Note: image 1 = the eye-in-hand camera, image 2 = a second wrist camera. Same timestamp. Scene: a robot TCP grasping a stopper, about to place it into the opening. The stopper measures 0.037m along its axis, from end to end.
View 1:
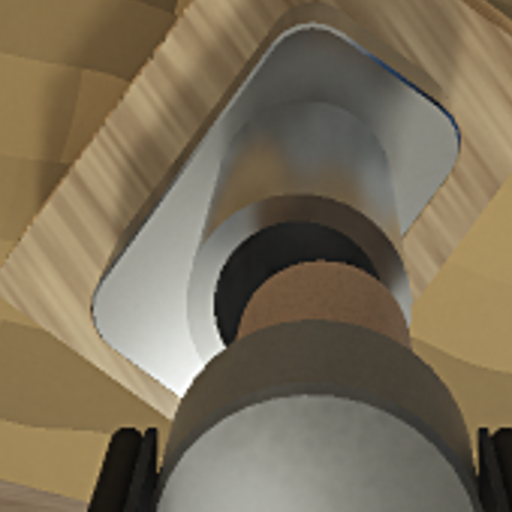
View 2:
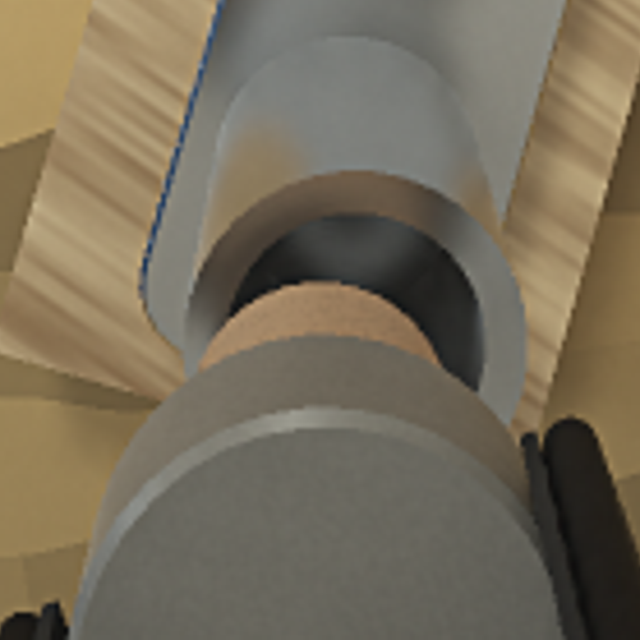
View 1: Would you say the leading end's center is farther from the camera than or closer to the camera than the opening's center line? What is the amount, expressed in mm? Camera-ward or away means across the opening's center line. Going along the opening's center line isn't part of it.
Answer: 0.4 mm closer
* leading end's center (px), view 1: (324, 343)
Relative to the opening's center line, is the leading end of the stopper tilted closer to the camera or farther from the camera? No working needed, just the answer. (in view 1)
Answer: closer
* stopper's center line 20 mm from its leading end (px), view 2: (321, 544)
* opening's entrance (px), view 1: (298, 305)
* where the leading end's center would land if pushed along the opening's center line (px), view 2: (319, 360)
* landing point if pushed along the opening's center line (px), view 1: (324, 304)
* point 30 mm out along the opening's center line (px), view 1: (292, 430)
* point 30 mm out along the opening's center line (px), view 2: (364, 529)
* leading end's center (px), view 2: (319, 419)
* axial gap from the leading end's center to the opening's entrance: 10.9 mm
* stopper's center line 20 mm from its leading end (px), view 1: (320, 439)
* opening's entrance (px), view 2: (355, 345)
